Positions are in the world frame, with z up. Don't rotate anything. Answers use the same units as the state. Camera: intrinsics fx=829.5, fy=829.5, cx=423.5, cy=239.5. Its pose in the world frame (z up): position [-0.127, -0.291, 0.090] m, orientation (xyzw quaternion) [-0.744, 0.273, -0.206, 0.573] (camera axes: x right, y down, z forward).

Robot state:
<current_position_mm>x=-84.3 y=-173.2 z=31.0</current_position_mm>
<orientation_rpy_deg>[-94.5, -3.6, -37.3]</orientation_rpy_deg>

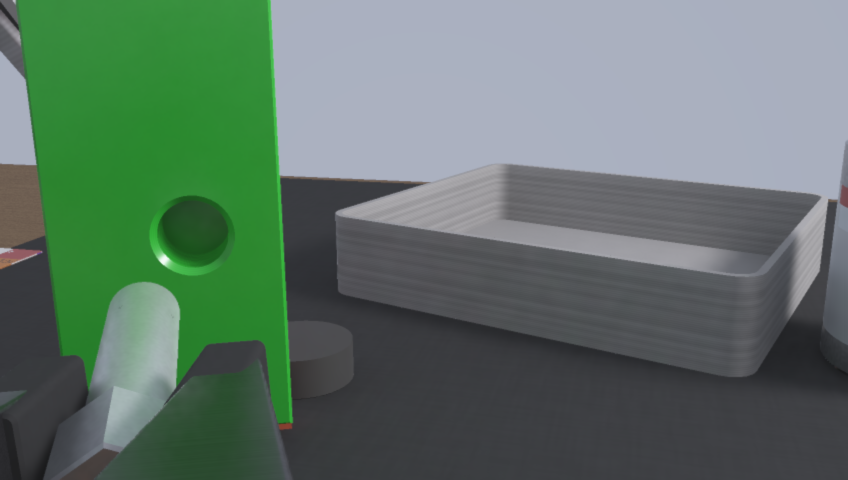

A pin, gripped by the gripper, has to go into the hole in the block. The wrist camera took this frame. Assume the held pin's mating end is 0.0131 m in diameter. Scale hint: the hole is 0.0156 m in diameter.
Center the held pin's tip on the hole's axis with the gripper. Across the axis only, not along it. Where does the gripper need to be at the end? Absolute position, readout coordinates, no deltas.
x=-77.3 y=-177.0 z=39.4
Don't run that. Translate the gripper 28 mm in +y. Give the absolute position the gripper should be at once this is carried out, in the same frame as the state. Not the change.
x=-84.3 y=-145.2 z=31.0
